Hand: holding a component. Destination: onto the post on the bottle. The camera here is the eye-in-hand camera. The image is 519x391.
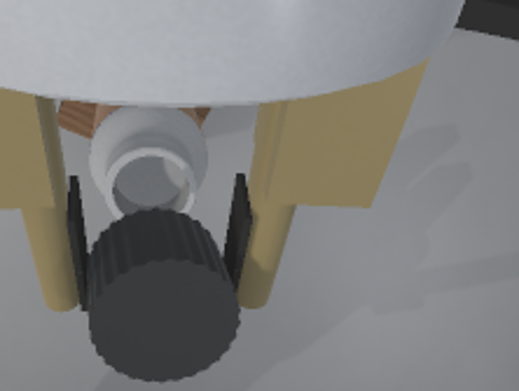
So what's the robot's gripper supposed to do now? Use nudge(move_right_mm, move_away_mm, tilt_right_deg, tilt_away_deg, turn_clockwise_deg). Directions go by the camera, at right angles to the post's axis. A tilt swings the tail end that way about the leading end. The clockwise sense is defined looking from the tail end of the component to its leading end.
nudge(0.6, -7.4, -5, 0, 0)
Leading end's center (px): (153,268)
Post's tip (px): (151,191)
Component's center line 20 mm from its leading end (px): (165,321)
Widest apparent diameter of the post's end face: 90 px
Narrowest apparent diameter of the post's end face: 81 px
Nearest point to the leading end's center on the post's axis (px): (154,238)
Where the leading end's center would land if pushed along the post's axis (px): (150,217)
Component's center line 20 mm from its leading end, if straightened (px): (156,321)
